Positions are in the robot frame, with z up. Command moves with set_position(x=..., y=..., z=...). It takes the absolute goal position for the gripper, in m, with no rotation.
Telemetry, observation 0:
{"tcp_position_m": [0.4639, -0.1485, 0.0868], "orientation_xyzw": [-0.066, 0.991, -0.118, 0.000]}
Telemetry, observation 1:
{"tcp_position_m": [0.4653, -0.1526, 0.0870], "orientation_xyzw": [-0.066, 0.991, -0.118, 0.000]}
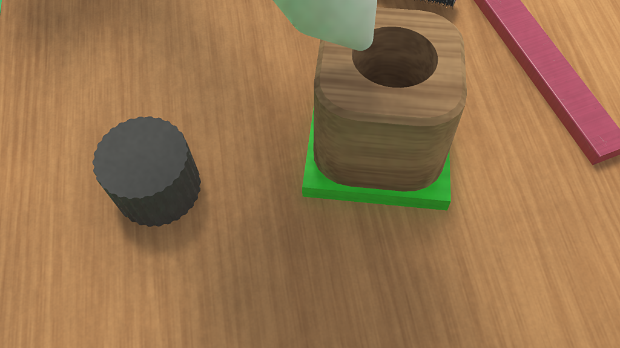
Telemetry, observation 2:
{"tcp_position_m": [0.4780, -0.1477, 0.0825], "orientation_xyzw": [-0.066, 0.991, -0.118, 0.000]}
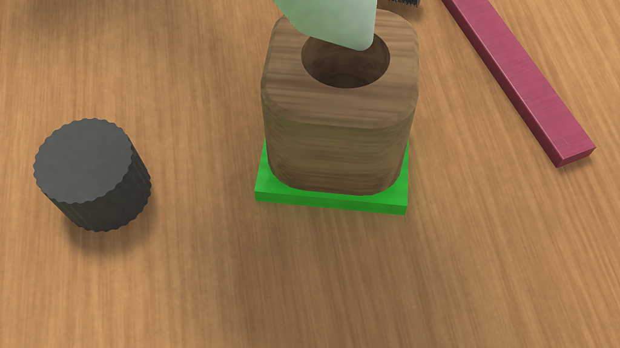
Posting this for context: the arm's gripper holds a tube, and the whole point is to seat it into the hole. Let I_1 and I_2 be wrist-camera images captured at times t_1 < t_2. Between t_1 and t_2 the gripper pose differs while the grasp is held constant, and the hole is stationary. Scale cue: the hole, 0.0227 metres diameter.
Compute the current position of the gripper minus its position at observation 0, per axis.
[0.0141, 0.0008, -0.0043]
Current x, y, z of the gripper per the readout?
[0.4780, -0.1477, 0.0825]
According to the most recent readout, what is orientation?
[-0.066, 0.991, -0.118, 0.000]
